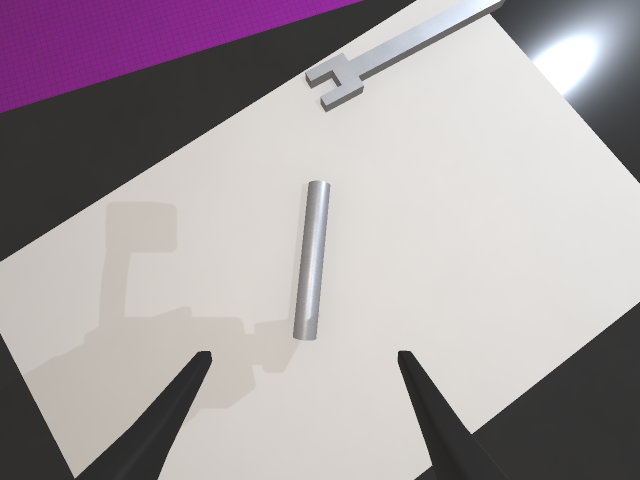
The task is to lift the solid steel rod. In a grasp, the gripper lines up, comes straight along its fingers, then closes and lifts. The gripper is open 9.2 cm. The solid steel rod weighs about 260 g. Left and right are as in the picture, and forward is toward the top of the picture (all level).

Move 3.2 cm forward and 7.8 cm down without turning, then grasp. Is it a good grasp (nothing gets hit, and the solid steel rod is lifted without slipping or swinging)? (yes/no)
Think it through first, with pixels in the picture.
Open fingertips: (253, 284) and (368, 284)
Their height above the table: 1.0 cm
Way in: clear.
The fingers overlap it by 1.2 cm from their tips.
Width at the pads: 1.8 cm
Once gripped, the pads press on it about 5° from head-on.
Weight: about 260 g
Center of mass: (312, 258)
The pads can hold that.
Answer: yes
